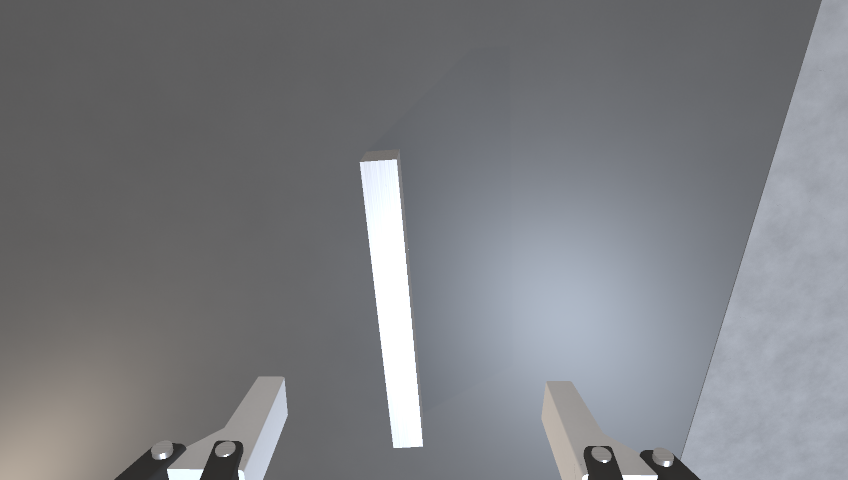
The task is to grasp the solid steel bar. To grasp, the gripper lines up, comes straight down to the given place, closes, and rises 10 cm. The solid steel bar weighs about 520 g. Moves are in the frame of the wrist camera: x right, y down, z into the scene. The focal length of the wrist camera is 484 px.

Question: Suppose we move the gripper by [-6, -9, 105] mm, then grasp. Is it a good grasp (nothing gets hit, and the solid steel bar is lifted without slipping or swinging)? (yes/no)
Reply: yes

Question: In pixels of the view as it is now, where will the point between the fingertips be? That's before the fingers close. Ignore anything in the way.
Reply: [407, 316]

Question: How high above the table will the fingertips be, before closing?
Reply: 8 mm

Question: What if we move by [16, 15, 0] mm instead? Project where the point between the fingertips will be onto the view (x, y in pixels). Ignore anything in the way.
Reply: [466, 445]

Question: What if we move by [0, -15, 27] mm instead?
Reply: [416, 333]
